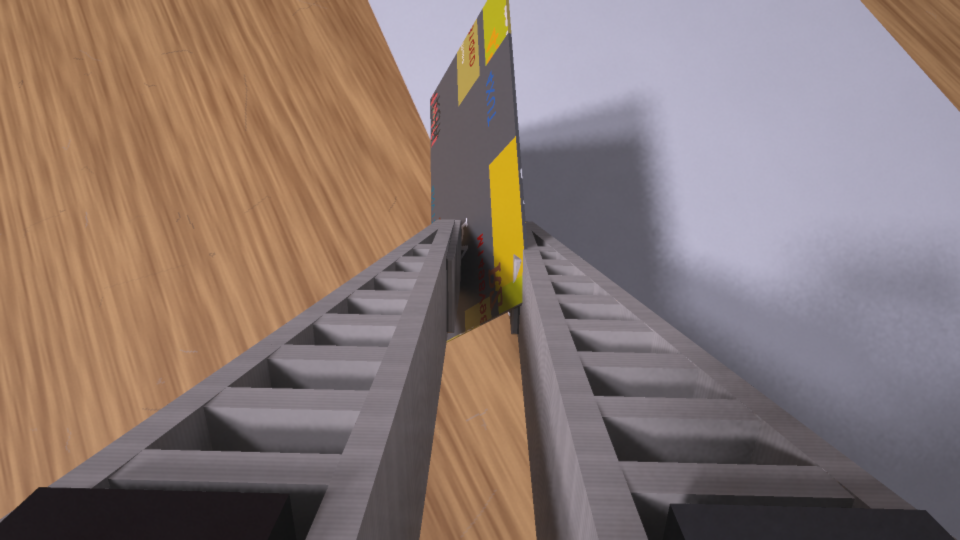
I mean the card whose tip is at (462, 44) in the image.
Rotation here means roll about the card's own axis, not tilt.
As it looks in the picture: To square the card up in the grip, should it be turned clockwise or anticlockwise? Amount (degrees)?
Anticlockwise, 25 degrees

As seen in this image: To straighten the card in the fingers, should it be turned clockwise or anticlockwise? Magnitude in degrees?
Anticlockwise, 25 degrees

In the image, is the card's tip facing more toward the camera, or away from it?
Away

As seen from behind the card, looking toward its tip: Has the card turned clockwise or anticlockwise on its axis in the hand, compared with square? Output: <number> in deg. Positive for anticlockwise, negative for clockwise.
-25

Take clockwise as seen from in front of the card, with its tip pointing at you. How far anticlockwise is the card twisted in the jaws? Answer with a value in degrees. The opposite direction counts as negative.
+25
